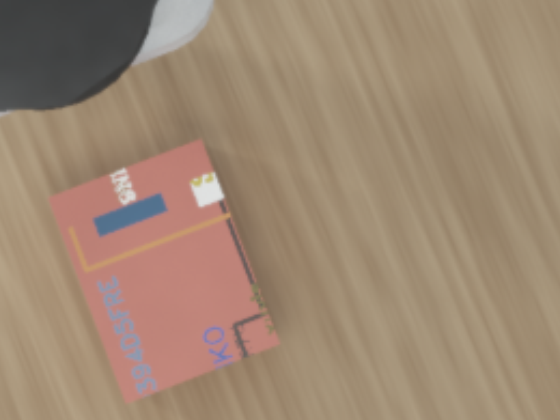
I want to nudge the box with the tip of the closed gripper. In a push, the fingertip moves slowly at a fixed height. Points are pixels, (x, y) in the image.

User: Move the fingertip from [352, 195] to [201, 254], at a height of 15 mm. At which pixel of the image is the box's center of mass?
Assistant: [165, 269]

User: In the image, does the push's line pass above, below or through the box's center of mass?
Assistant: Through it

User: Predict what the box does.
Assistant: It slides along with almost no turn.
